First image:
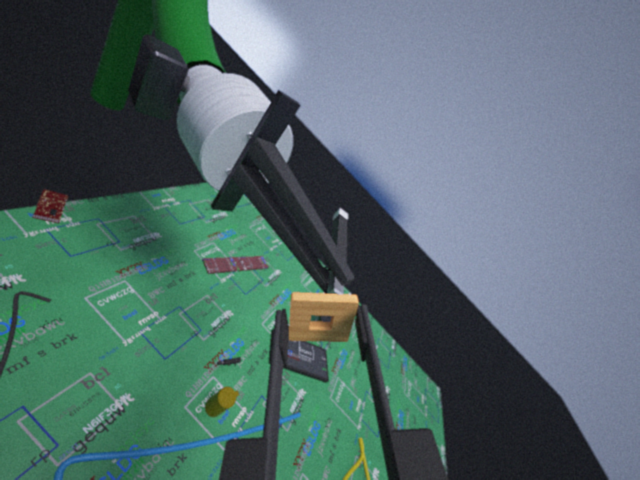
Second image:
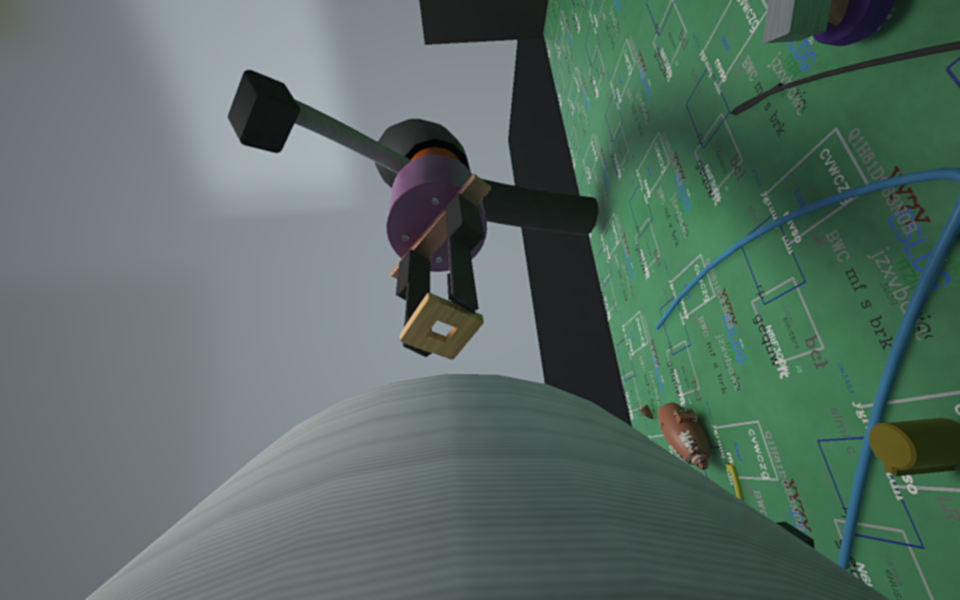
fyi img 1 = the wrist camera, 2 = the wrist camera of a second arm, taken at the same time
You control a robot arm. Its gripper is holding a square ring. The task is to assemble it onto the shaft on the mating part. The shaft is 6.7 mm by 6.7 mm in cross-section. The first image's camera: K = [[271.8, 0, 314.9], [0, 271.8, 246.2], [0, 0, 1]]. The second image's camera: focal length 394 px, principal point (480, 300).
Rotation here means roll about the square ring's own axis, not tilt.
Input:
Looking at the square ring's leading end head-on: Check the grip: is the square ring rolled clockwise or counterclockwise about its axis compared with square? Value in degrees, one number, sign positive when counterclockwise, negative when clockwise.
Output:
8.3
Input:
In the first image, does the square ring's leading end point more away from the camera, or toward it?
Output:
Away
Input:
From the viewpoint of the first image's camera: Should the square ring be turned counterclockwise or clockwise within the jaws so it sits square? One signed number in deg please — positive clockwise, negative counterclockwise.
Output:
-8.3
